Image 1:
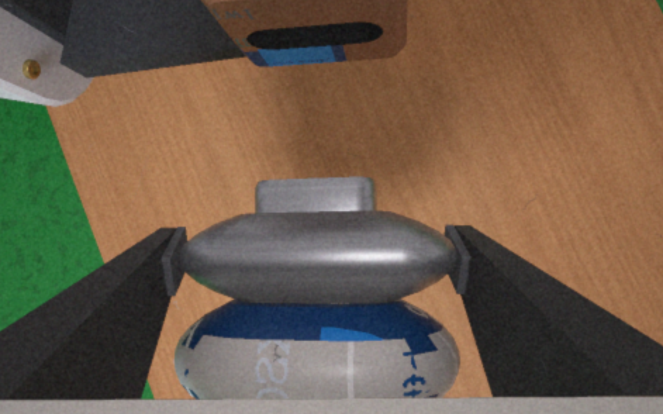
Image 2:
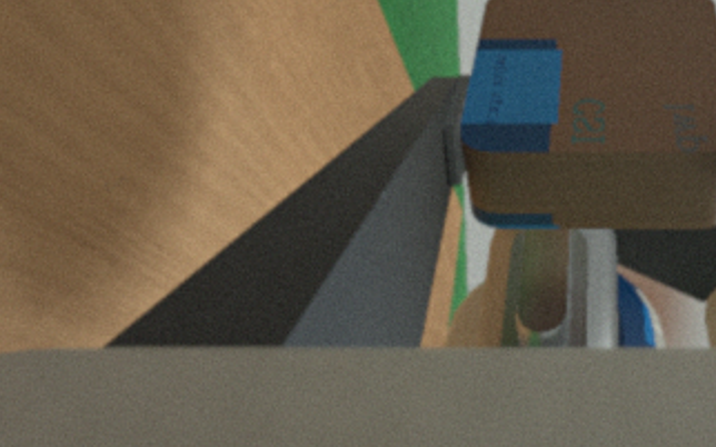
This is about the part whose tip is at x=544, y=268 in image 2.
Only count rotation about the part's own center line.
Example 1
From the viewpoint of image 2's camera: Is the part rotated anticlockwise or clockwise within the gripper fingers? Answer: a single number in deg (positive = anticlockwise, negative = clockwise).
-9
